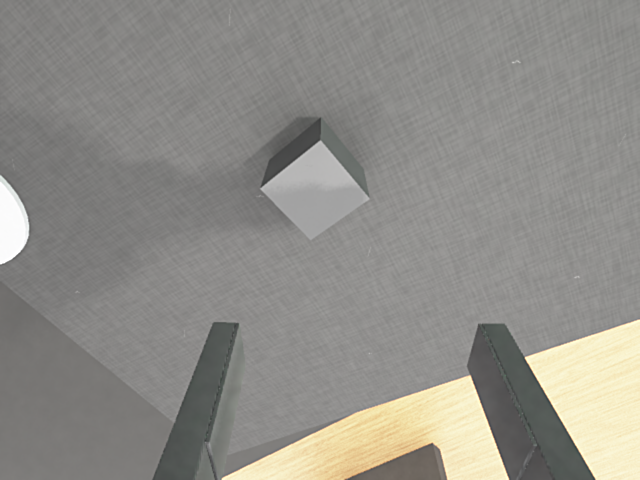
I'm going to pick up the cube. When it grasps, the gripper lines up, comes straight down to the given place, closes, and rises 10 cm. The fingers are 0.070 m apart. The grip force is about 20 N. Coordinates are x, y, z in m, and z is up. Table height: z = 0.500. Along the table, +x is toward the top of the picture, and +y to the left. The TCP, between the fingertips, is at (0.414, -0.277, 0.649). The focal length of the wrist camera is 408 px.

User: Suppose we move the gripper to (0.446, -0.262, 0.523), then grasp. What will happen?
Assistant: It slips out as the fingers close.

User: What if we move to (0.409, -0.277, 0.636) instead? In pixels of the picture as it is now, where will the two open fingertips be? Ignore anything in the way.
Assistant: (251, 326) and (457, 327)

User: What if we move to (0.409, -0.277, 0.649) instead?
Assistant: (244, 355) and (468, 356)

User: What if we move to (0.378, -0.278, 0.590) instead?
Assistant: (272, 304) and (419, 305)

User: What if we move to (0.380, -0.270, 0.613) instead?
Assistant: (248, 337) and (413, 337)

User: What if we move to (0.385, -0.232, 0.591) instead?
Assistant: (174, 294) and (323, 295)

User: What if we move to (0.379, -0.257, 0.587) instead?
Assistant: (231, 299) and (377, 299)

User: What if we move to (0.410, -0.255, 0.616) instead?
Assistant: (202, 286) and (385, 286)
